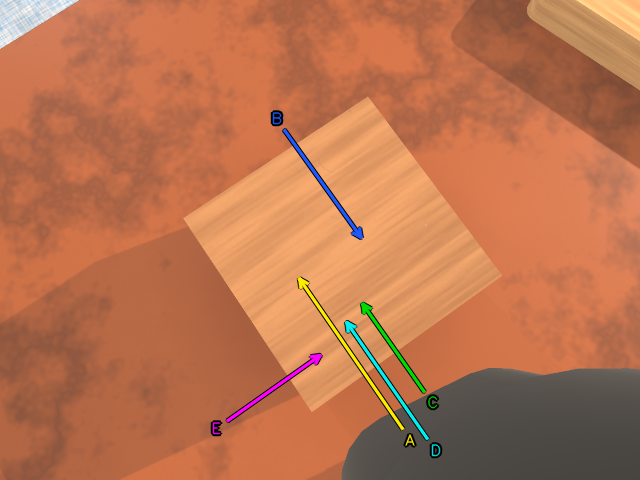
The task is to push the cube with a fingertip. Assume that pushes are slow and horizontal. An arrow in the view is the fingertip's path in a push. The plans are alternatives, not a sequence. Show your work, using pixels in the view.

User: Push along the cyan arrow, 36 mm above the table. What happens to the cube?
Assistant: Center of mass: (337, 261)
Path: (427, 438) to (346, 322)
Looking along the push, its line passes 9 mm left of the center of mass.
Pushing on the left turns it clockwise.
Answer: It slides, and turns clockwise by about 10° (seen from above).

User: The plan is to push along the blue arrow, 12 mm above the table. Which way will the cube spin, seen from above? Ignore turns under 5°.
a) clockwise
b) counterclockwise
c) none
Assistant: Center of mass: (337, 261)
Path: (284, 130) to (361, 237)
Looking along the push, its line passes 15 mm left of the center of mass.
Pushing on the left turns it clockwise.
Answer: a

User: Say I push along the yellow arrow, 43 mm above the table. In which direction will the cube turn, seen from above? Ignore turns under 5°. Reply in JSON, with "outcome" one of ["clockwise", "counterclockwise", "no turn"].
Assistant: Center of mass: (337, 261)
Path: (402, 428) to (299, 279)
Looking along the push, its line passes 14 mm left of the center of mass.
Pushing on the left turns it clockwise.
Answer: {"outcome": "clockwise"}
